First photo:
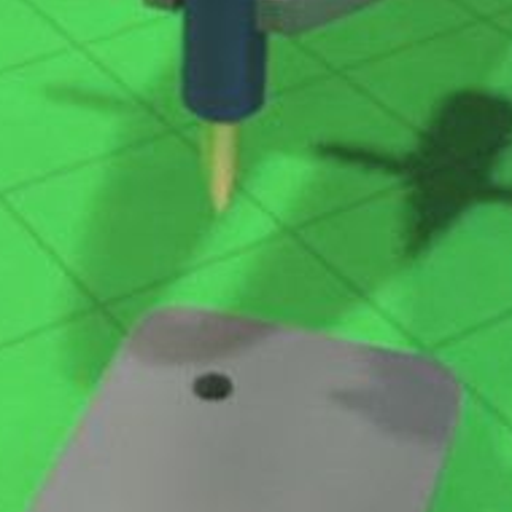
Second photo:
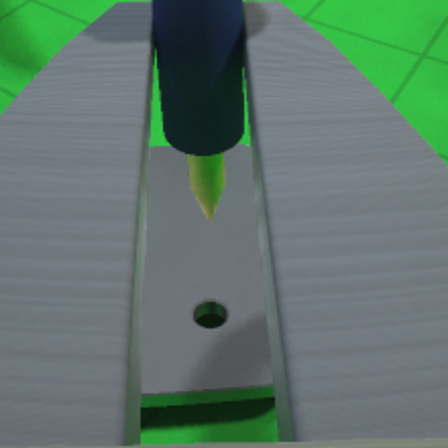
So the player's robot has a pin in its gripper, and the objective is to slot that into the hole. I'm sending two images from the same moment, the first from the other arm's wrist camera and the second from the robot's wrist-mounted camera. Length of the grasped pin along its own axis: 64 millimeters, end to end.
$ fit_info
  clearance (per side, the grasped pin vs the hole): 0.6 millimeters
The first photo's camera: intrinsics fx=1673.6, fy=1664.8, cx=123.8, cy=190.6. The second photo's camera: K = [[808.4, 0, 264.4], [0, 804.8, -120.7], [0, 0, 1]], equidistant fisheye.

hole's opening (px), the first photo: [213, 385]
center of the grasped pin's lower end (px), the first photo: [219, 211]
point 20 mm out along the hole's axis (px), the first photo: [212, 294]
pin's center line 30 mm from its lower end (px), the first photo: [224, 51]
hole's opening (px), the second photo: [210, 313]
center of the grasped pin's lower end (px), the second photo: [209, 218]
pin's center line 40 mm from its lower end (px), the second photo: [198, 35]
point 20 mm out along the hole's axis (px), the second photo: [208, 254]
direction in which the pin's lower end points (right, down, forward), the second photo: [0.00, 0.91, 0.41]
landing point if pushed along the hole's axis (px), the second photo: [211, 327]
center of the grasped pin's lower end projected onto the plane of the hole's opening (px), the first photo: [220, 371]
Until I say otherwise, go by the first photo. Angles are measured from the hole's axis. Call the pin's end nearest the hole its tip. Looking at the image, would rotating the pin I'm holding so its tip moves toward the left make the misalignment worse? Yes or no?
Yes
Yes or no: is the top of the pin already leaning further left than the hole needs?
no
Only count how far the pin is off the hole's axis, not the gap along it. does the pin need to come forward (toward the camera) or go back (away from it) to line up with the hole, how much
forward, 3 mm
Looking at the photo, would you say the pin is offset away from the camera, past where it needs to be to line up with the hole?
Yes
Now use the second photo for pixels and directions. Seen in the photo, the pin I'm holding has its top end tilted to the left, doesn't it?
Yes
